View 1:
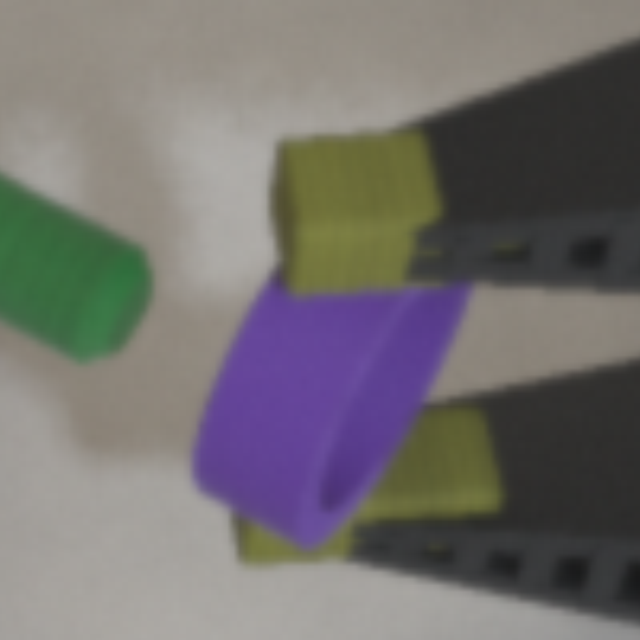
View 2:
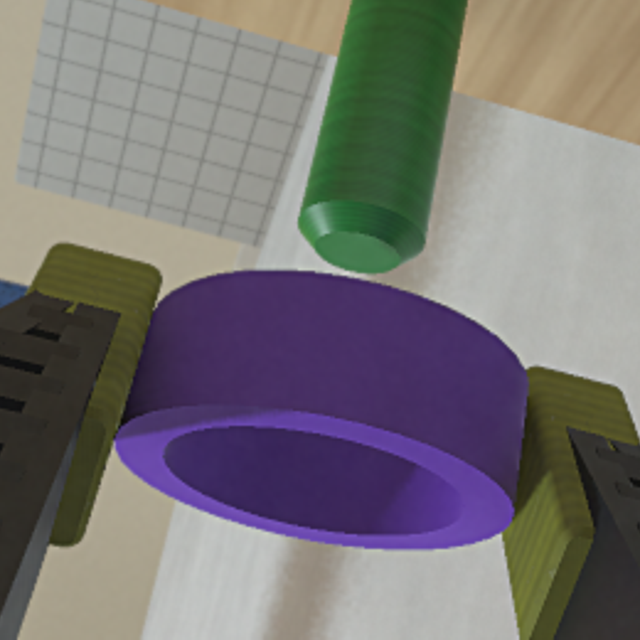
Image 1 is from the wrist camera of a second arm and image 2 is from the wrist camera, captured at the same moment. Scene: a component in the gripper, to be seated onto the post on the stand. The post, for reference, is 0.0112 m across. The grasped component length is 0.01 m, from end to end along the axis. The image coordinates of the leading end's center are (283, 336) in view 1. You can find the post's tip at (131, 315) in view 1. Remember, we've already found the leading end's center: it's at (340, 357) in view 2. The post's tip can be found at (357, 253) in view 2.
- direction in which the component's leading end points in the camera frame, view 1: [-0.81, -0.46, 0.36]
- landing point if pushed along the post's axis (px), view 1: (163, 273)
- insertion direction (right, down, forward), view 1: [-0.81, -0.46, 0.36]
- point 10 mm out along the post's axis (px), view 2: (334, 363)
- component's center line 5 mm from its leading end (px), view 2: (327, 420)
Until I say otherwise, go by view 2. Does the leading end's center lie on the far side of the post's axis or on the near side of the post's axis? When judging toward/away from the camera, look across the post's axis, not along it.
near side
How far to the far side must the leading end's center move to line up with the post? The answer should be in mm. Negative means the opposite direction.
+5.0
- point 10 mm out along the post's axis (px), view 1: (235, 371)
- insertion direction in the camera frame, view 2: [0.14, -0.80, 0.59]
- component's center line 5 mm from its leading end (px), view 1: (336, 363)
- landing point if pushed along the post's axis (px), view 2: (367, 227)
